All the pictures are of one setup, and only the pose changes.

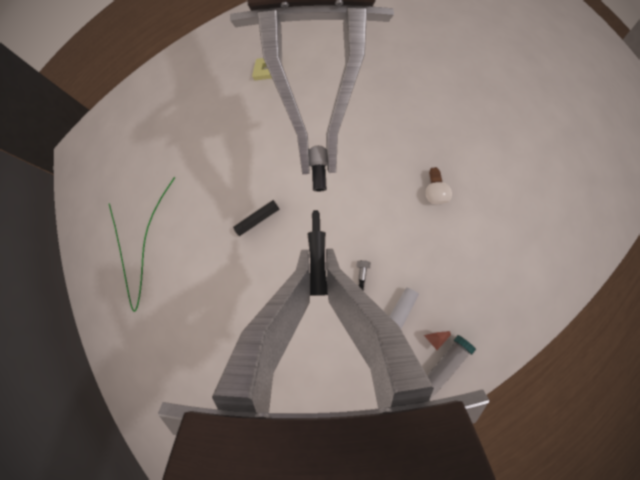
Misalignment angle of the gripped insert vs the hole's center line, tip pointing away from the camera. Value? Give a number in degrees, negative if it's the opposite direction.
+7

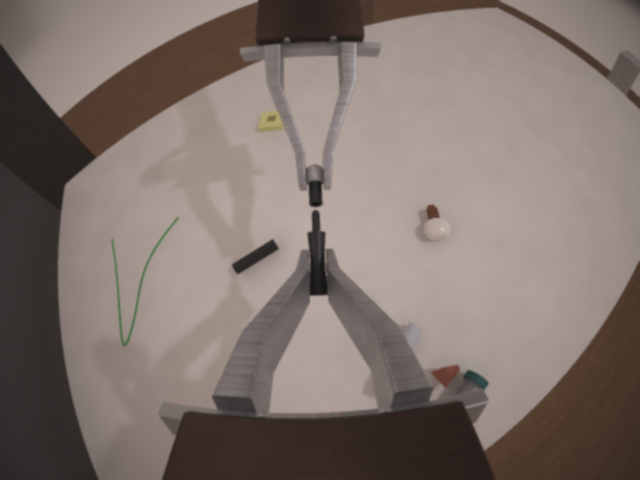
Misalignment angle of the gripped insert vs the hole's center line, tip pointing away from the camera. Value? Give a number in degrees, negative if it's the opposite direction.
-7

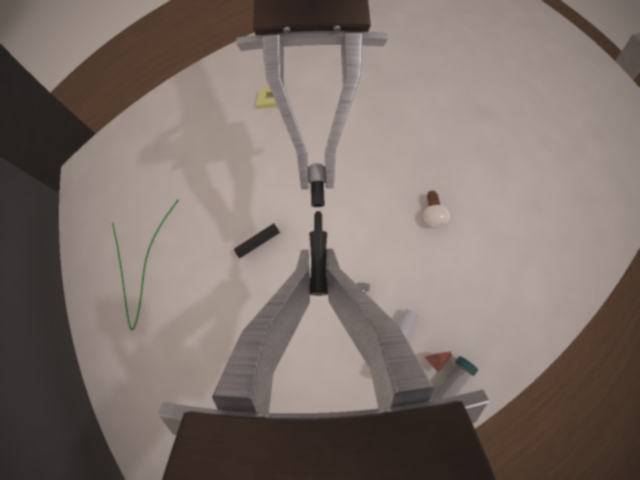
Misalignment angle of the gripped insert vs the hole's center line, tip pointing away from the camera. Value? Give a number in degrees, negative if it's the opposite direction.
+6
